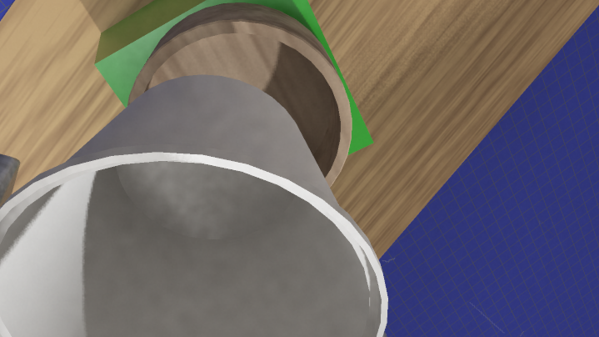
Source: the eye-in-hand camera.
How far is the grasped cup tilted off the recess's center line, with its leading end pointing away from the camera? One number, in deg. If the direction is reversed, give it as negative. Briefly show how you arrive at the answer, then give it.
If it were straight, the grasped cup would be seen about 28° from end-on
It's seen about 33° from end-on
Its tail end leans 33 - 28 = 5° farther from the camera, so its leading end points closer to the camera
Final answer: -5
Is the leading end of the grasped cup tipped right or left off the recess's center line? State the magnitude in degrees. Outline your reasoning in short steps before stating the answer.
Leading end at (210, 166)
30 mm back along its center line: (196, 255)
If it were straight, that would be at (199, 243)
The difference has a component of 2.2 px left
At about 5.59 px/mm, that's 2.2 / 5.59 = 0.4 mm
Its tail end leans asin(0.4 / 30) = 1° that way, so its leading end points right
Final answer: 1° right
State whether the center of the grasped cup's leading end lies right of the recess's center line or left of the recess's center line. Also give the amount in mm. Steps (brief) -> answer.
Leading end at (210, 166), recess at (240, 136)
Gap along the axis ≈ 16.8 mm
Pushed straight in, it lands at (214, 136)
Its miss has a component of 25.2 px left
Scale that way ≈ 3.88 px/mm
Offset = 25.2 / 3.88 = 6.5 mm
Final answer: 6.5 mm left
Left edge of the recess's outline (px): (137, 125)
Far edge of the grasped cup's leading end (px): (205, 239)
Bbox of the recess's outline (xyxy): [137, 33, 340, 220]
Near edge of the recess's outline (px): (251, 34)
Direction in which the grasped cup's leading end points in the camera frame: [-0.02, -0.58, 0.82]
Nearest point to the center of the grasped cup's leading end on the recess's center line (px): (239, 165)
